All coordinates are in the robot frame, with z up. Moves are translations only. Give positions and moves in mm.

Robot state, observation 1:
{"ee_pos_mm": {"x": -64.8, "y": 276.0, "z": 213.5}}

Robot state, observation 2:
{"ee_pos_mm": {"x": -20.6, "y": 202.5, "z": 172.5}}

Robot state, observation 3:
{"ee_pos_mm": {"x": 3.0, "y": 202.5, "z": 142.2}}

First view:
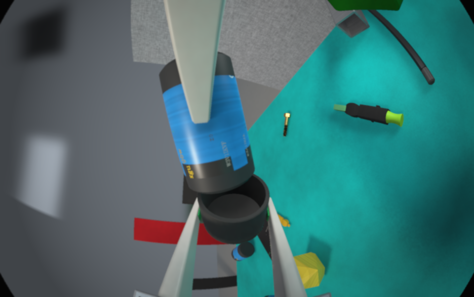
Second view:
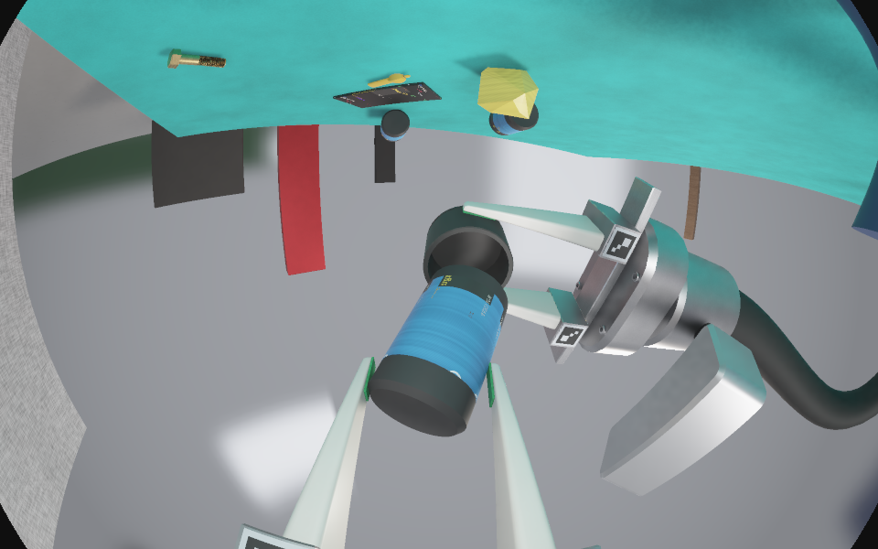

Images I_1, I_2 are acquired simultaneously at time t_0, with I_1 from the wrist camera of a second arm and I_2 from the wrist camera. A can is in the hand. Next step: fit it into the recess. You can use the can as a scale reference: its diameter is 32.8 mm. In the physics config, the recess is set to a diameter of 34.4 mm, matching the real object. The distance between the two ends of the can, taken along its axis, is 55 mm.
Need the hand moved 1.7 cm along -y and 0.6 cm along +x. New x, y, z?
{"x": 9.0, "y": 185.5, "z": 142.2}
